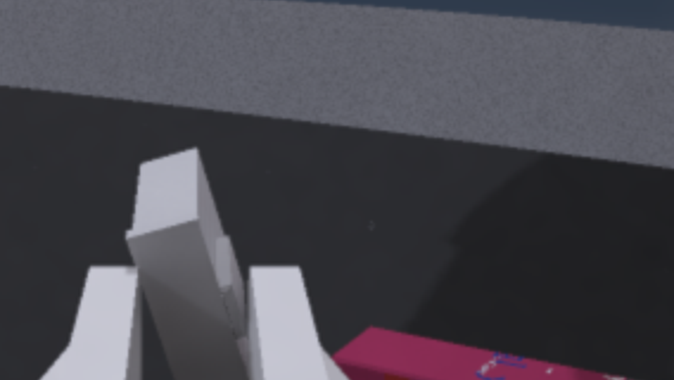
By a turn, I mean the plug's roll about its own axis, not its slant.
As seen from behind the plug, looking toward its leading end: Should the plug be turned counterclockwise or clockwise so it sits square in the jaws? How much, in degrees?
16.5 degrees clockwise
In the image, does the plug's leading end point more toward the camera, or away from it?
away
